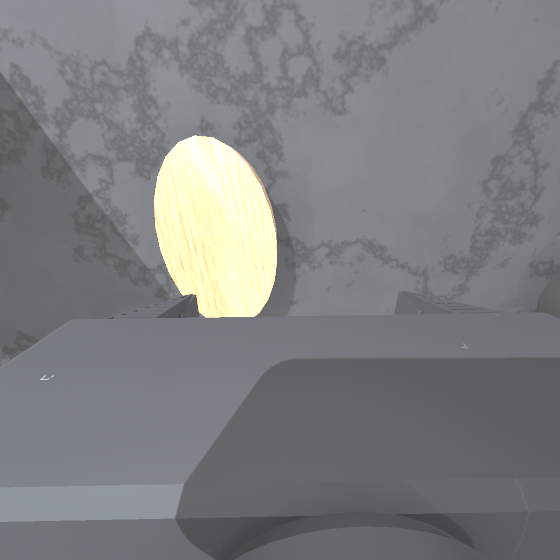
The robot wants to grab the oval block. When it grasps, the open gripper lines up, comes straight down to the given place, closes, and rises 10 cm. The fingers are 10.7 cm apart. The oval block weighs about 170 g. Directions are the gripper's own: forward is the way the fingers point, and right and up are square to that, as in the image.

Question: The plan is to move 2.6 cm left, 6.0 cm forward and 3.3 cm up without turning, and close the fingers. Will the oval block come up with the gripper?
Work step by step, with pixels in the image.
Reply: Open fingertips: (179, 225) and (330, 223)
Their height above the table: 2.3 cm
Way in: a finger hits the oval block at (174, 237).
Answer: No
